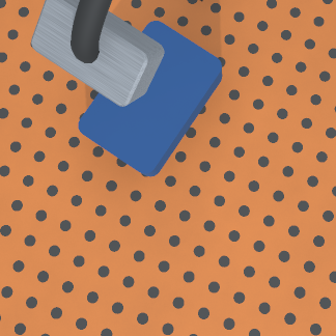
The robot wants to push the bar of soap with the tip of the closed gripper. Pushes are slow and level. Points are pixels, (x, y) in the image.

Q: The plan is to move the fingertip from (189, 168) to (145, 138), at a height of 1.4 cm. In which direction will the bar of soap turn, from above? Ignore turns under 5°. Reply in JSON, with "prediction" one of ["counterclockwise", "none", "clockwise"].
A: {"prediction": "clockwise"}
